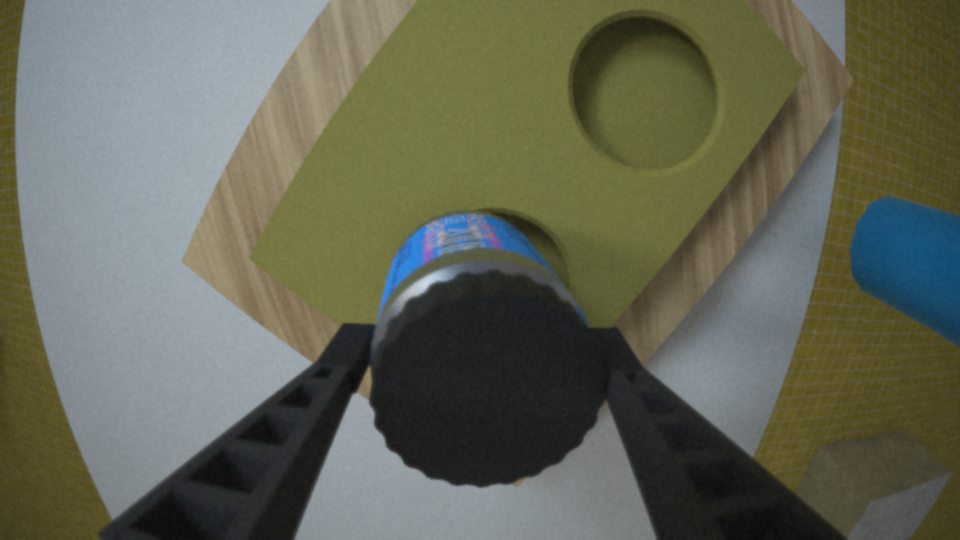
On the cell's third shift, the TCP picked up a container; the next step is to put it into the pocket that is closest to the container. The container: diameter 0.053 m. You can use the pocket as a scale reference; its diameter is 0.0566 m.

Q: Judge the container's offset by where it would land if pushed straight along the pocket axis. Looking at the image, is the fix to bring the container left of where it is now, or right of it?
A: The fix is to bring it right.
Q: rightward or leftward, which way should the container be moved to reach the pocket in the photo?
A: rightward
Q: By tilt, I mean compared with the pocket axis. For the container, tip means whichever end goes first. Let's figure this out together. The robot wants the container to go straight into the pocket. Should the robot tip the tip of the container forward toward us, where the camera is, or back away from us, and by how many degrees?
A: Back away from us, 2 degrees.
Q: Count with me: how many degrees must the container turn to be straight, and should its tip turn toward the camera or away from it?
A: 2 degrees, away from the camera.
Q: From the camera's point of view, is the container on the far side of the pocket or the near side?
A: The near side
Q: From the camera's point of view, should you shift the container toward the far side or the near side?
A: The far side
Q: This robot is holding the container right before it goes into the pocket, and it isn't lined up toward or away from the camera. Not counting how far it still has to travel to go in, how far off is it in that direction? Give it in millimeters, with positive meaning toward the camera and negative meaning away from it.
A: +4.4 mm
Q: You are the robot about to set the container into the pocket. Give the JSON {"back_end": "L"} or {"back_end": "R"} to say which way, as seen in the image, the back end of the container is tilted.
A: {"back_end": "R"}
